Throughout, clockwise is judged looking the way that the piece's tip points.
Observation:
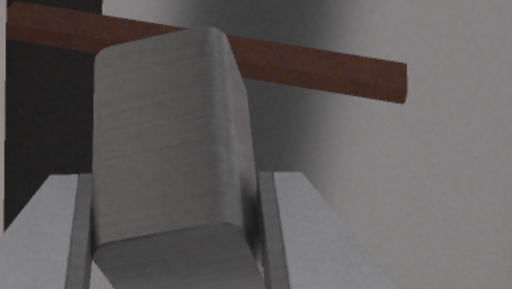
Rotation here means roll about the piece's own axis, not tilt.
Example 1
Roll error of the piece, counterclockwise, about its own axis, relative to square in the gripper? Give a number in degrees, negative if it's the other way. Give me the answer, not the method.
+16
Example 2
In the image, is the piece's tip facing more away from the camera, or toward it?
Away
